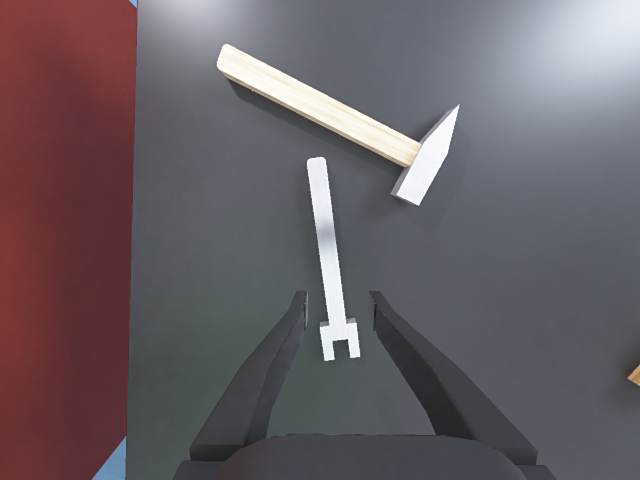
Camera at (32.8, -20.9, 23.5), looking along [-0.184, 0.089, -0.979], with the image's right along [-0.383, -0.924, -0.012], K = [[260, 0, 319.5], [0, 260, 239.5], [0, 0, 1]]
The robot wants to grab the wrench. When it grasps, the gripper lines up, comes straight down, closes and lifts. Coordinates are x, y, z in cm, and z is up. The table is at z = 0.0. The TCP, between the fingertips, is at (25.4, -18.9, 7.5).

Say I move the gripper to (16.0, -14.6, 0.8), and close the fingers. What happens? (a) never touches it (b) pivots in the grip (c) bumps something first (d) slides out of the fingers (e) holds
a

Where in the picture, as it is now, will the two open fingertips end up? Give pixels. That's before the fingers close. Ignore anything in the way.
(309, 369) and (349, 370)

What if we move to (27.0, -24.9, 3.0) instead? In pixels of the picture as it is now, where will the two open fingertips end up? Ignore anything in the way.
(372, 234) and (422, 234)

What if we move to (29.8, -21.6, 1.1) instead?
(320, 215) and (367, 215)
